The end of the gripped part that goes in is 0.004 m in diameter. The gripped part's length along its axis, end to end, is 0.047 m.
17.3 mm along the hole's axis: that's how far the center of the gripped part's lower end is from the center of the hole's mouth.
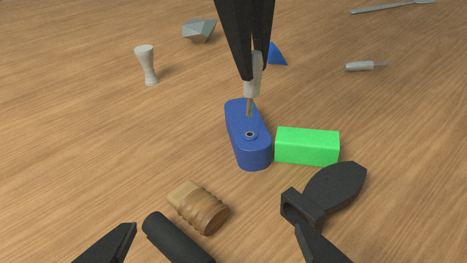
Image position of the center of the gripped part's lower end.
(248, 116)
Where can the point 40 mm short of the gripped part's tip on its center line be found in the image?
(254, 63)
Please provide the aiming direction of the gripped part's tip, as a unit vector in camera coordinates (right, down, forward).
[-0.06, 0.79, 0.61]
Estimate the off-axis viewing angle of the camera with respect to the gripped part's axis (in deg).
55 deg
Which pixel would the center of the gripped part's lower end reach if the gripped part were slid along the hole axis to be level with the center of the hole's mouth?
(249, 135)
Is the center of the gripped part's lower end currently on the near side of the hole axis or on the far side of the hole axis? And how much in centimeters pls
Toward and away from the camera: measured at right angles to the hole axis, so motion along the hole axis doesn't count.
near side, 0.12 cm
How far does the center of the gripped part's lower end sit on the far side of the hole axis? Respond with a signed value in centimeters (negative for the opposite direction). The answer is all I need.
-0.12
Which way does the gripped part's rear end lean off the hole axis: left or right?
right
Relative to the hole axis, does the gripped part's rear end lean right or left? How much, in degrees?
right, 7 deg
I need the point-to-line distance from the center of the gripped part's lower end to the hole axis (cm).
0.13 cm
